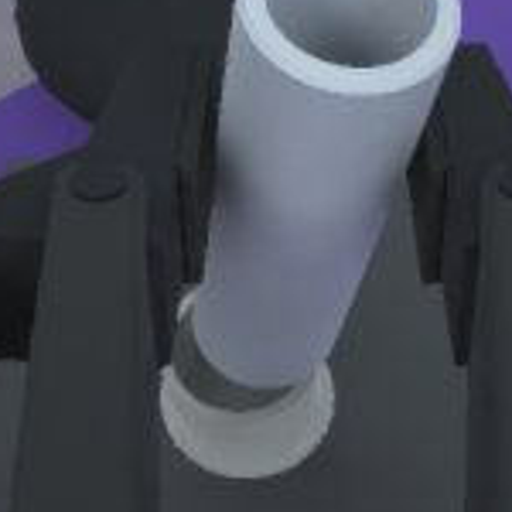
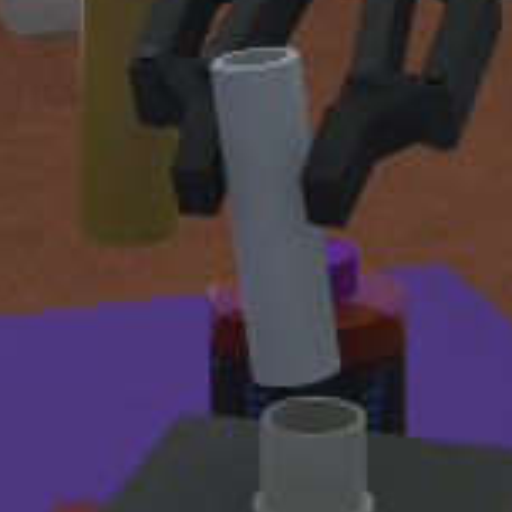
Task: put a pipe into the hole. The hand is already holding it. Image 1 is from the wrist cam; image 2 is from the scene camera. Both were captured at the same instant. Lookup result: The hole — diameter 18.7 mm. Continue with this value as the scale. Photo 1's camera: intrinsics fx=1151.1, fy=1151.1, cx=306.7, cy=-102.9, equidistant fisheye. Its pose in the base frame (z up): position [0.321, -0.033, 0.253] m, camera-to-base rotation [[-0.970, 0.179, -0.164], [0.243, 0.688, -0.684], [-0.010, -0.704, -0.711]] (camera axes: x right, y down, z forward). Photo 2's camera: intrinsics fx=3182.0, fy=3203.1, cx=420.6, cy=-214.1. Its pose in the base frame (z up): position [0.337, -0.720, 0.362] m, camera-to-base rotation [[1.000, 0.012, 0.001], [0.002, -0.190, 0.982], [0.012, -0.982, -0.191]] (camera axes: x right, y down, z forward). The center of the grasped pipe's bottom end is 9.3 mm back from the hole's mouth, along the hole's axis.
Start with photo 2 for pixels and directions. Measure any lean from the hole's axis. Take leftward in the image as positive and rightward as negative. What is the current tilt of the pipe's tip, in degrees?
-8°
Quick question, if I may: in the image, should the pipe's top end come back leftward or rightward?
It should come back 8° rightward.
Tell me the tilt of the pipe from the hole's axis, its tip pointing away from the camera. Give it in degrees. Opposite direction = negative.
-3
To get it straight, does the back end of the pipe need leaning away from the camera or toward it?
Toward the camera
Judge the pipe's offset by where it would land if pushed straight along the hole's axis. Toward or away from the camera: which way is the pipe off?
Away from the camera
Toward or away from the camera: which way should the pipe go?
Toward the camera
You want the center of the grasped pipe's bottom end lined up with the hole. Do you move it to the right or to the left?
right
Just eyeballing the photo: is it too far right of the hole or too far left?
It's too far left.
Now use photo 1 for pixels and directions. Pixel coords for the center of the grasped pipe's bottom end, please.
[264, 321]
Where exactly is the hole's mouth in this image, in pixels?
[239, 348]
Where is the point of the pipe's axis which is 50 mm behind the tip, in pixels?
[321, 111]
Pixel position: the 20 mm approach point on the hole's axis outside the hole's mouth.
[229, 285]
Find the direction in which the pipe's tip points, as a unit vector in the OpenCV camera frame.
[-0.13, 0.69, 0.71]
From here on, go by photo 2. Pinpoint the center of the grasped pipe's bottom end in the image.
[296, 371]
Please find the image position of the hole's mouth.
[313, 416]
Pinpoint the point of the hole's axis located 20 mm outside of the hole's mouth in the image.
[314, 324]
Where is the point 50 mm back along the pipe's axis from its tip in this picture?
[265, 138]
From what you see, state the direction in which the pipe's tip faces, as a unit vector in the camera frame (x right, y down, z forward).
[0.12, 0.98, 0.14]
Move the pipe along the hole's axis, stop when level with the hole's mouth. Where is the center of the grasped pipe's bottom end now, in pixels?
[296, 414]
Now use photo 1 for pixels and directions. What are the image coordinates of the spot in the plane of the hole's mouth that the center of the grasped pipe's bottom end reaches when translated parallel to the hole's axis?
[267, 348]
